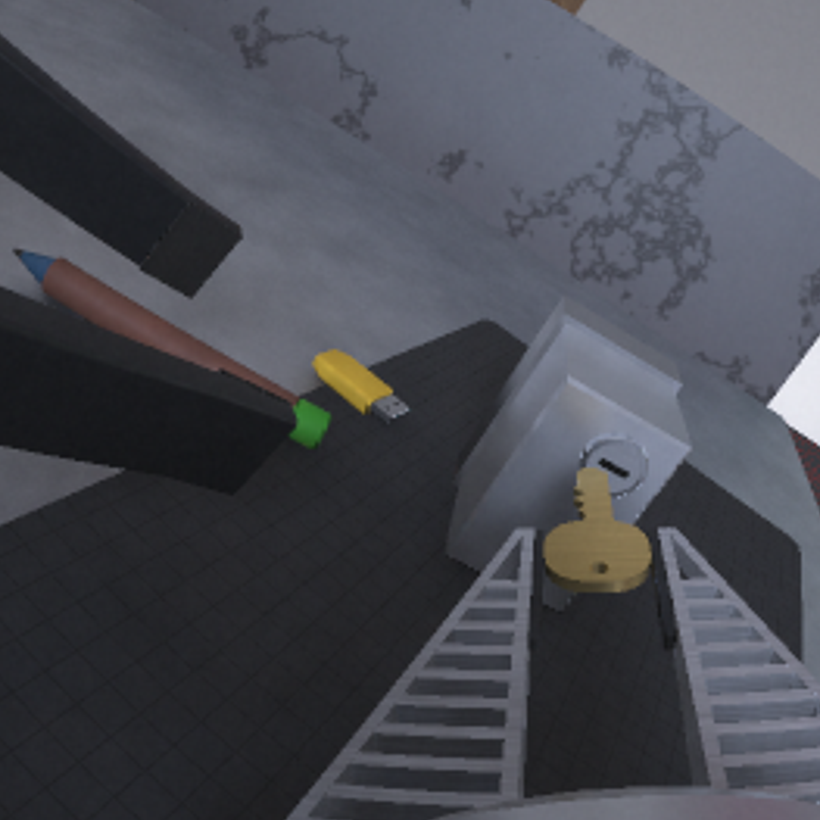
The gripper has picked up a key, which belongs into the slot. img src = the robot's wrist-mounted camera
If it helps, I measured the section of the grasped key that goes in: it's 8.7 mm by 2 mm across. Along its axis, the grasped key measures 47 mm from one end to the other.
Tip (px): [588, 470]
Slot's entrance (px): [613, 468]
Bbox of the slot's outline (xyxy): [596, 457, 630, 479]
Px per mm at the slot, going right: 3.8
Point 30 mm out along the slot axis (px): [620, 530]
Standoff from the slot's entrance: 9.8 mm
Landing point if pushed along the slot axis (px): [587, 452]

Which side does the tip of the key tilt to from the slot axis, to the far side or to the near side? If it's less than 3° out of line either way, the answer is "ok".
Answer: ok

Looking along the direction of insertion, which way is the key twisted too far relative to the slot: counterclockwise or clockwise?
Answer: counterclockwise

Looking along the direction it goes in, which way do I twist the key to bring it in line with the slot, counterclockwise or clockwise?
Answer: Twist it 32° clockwise.

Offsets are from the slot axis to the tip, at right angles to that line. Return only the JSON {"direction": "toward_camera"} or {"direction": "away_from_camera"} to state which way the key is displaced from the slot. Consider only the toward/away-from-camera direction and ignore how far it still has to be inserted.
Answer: {"direction": "toward_camera"}

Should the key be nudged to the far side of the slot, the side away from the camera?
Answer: Yes

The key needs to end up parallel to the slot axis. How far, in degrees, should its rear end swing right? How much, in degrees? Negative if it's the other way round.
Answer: -1
